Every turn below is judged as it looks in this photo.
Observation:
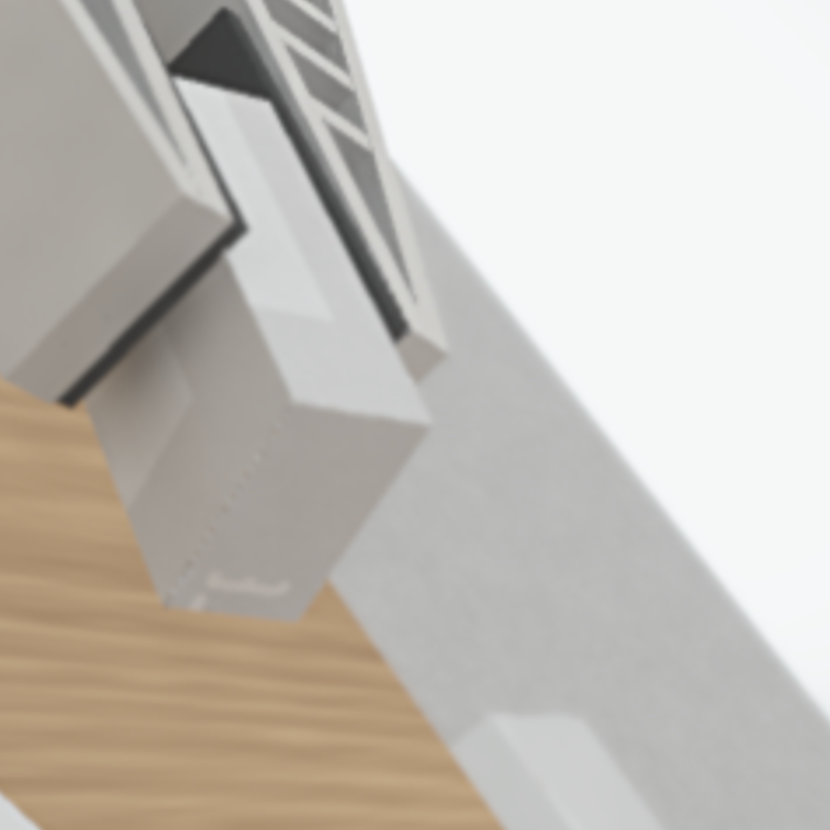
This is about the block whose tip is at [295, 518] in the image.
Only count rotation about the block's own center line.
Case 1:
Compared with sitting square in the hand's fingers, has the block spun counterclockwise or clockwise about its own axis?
counterclockwise

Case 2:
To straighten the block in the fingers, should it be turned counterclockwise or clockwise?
clockwise

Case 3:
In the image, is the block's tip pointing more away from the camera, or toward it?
toward
